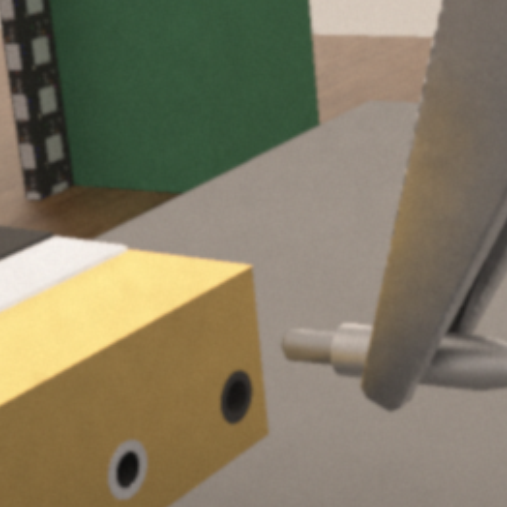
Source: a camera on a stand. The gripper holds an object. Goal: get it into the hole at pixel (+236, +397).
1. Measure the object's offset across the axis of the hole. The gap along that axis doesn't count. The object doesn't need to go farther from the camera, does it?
Yes, it does.
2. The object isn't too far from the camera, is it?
No, it isn't.
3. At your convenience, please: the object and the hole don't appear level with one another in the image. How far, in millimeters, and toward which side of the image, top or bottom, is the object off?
Toward the top, 10.4 mm
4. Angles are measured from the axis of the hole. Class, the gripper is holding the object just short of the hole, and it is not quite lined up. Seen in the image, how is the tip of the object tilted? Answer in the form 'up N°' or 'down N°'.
down 3°
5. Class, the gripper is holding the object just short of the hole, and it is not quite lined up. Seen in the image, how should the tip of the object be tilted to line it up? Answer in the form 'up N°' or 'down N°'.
up 3°
